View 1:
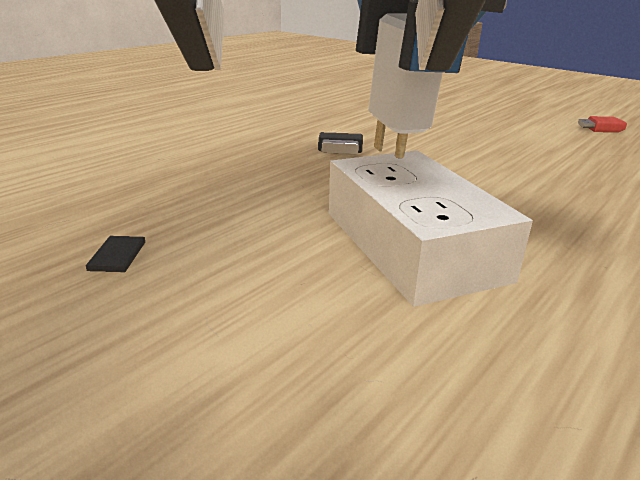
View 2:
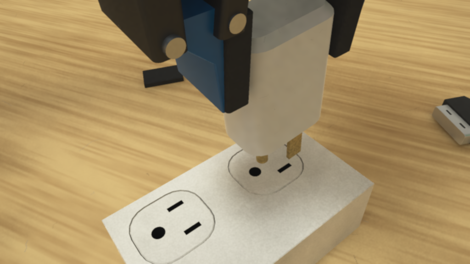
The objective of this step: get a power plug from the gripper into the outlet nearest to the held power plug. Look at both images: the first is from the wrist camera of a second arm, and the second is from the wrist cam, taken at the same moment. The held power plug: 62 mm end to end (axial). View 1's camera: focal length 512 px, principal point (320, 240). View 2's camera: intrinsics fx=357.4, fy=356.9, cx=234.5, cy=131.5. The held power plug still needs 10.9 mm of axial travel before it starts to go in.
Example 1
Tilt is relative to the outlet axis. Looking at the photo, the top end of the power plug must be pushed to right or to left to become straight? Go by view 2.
right
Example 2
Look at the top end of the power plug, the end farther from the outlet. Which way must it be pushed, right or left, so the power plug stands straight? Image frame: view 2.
Right
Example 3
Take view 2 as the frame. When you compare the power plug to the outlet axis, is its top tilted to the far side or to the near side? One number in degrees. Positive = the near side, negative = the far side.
4
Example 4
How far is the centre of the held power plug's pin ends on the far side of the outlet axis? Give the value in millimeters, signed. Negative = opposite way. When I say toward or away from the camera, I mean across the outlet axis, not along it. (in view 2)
-2.5
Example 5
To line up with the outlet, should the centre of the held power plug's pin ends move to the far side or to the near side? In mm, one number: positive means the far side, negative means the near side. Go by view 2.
2.5
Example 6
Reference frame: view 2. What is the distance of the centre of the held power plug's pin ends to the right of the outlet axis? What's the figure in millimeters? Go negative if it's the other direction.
3.0
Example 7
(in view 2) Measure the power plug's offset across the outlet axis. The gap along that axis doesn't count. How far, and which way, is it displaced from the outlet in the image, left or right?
3.0 mm right
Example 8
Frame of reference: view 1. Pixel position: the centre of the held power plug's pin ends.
(393, 152)
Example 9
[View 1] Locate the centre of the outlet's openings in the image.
(385, 174)
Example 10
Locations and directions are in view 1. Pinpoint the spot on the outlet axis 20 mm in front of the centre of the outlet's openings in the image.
(388, 135)
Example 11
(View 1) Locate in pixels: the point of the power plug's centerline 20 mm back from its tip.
(399, 113)
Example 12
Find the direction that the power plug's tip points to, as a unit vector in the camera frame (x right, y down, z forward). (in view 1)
[-0.08, 0.85, 0.53]
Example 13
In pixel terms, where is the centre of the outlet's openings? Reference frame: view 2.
(265, 165)
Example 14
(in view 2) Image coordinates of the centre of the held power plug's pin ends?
(273, 152)
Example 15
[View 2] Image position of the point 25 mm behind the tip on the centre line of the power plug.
(273, 107)
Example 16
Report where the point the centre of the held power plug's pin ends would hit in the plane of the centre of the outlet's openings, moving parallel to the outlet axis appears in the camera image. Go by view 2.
(272, 169)
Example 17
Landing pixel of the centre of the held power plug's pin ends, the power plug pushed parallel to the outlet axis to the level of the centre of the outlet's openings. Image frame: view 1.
(391, 172)
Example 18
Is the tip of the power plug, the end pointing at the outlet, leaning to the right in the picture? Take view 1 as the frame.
No
